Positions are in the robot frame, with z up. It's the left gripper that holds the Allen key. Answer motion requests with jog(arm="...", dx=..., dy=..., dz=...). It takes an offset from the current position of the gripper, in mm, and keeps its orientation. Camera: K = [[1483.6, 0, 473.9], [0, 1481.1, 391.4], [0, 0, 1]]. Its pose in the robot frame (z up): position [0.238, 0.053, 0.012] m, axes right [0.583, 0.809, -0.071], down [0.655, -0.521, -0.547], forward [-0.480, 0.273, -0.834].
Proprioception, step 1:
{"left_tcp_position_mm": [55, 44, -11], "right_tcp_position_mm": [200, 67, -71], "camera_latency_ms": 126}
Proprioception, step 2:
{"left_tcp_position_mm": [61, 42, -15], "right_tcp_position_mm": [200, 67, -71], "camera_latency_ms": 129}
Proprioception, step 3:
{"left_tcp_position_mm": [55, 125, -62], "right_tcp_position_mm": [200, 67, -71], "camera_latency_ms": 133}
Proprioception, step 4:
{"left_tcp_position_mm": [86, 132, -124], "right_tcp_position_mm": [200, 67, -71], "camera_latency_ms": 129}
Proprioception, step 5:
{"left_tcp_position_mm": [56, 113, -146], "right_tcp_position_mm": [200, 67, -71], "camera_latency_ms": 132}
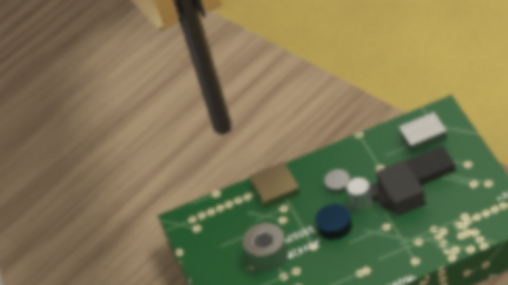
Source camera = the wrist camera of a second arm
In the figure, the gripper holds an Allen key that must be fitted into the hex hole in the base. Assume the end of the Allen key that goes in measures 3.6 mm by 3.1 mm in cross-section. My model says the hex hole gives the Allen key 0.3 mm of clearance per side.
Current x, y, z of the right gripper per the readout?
[200, 67, -71]
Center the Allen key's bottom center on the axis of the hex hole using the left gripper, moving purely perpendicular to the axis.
jog(arm="left", dx=-1, dy=1, dz=0)
